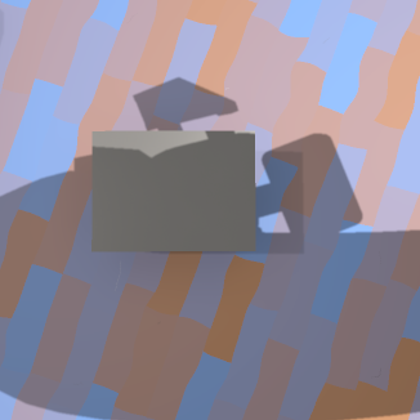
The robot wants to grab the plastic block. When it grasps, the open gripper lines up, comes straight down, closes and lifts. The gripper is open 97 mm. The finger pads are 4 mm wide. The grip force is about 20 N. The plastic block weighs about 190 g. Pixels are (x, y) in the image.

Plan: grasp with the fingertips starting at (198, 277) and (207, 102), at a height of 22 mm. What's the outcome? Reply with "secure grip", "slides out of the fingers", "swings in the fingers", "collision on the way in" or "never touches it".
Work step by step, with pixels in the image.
Way in: clear.
The fingers overlap it by 21 mm from their tips.
Width at the pads: 60 mm
Once gripped, the pads press on it about 5° from head-on.
Weight: about 190 g
Center of mass: (175, 195), 15 mm horizontally from the middle of where it's gripped
The pads can hold that.
Answer: secure grip
